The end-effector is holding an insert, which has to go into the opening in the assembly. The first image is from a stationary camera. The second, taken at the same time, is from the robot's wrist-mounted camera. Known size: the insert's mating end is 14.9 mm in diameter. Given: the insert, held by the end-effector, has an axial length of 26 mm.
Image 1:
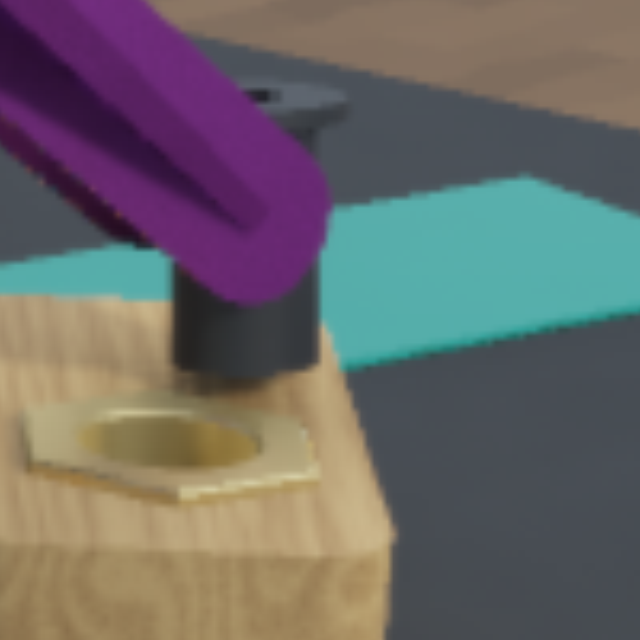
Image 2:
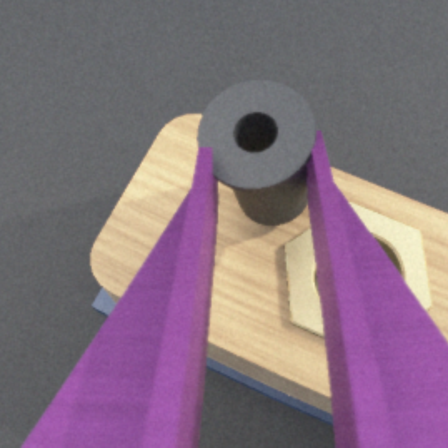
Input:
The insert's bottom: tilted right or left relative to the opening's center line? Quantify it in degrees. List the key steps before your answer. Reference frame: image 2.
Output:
Bottom at [273, 190]
20 mm back along its center line: [260, 148]
If it were straight, that would be at [274, 147]
The difference has a component of 12.9 px left
At about 5.7 px/mm, that's 12.9 / 5.7 = 2.3 mm
Its tail end leans asin(2.3 / 20) = 7° that way, so its bottom points right
Answer: right, 7 deg
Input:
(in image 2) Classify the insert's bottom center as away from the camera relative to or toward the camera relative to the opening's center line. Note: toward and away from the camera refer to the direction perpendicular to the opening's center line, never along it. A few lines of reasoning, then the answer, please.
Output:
Image 2: bottom at [273, 190], opening at [358, 275]
Image 1: bottom at [243, 361], opening at [168, 438]
Let g be the gap along the axis, d the offset away from image 2's camera, and s the offset to the right in image 2
s ≈ -19.1 mm
In image 2 it looks 9.3 mm out along the axis: 0.29 g + 0.93 d + 0.22 s = 9.3
In image 1 it looks 8.0 mm out along the axis: 0.95 g + 0.11 d - 0.29 s = 8.0
Solving: g = 0.9 mm, d = 14.2 mm
Answer: away
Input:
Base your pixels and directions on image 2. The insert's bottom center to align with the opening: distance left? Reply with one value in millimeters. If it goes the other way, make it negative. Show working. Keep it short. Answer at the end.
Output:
Bottom at [273, 190], opening at [358, 275]
Gap along the axis ≈ 1.0 mm
Pushed straight in, it lands at [273, 192]
Its miss has a component of 97.6 px left
Scale that way ≈ 5.1 px/mm
Offset = 97.6 / 5.1 = 19.1 mm
Answer: -19.1
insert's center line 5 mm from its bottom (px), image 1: [243, 311]
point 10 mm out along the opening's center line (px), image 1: [175, 336]
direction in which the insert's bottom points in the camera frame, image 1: [0.00, 1.00, 0.08]
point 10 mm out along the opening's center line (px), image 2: [364, 260]
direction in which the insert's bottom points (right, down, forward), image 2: [0.24, 0.54, 0.81]
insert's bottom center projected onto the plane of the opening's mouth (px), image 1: [242, 371]
